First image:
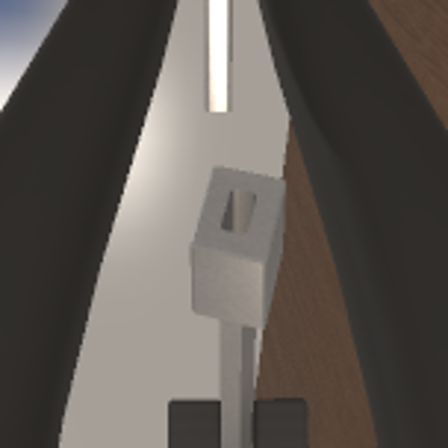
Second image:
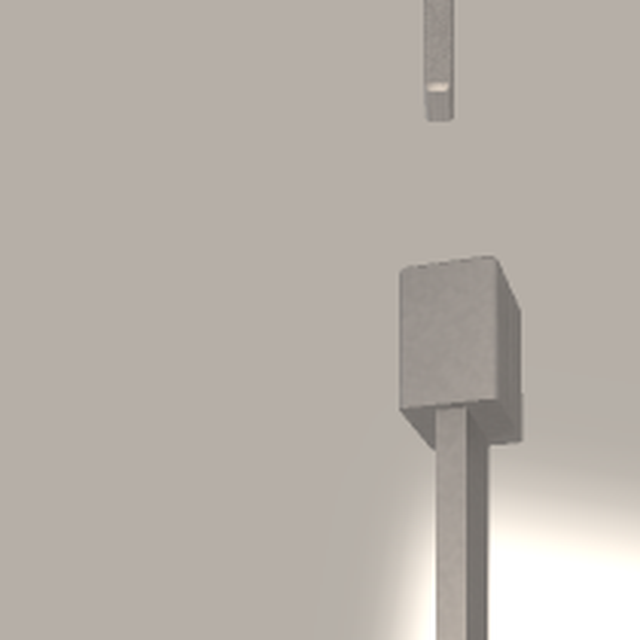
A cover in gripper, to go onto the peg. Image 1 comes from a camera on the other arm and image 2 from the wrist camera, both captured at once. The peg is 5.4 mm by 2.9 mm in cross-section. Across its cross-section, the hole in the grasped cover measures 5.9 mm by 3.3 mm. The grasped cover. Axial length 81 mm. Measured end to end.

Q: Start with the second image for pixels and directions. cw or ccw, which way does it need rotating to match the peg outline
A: cw
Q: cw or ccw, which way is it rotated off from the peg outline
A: ccw
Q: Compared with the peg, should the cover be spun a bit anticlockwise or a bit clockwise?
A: clockwise
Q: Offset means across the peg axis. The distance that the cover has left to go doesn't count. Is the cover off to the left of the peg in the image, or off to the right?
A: It's off to the right.
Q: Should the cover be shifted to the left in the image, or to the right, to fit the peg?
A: It should be shifted to the left.
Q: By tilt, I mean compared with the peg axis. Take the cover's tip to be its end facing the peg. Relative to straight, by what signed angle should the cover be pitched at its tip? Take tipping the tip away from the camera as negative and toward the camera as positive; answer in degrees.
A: -3°
